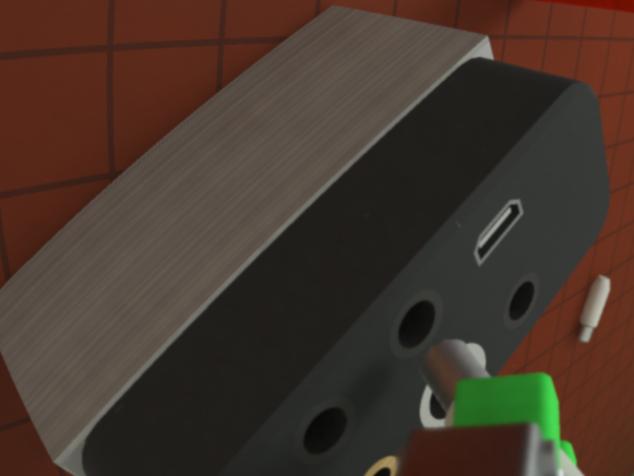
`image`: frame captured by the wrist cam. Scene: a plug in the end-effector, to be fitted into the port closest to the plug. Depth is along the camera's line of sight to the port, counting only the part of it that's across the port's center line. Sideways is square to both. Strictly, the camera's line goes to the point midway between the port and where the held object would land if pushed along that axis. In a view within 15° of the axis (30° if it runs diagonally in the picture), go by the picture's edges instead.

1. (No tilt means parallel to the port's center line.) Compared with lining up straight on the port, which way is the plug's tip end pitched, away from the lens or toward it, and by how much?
Away from the lens, 6°

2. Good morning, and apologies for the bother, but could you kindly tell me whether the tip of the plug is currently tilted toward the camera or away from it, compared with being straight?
Away

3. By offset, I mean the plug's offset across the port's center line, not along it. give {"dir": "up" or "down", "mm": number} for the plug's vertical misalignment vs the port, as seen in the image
{"dir": "down", "mm": 2.7}

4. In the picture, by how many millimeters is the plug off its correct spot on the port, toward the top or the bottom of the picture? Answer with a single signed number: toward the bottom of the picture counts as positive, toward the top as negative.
+2.7 mm

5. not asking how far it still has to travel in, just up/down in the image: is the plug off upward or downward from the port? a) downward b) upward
a

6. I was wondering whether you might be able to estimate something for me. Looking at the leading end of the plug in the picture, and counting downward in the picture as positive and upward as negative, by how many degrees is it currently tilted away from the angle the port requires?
-20°

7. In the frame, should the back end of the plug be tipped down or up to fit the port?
up
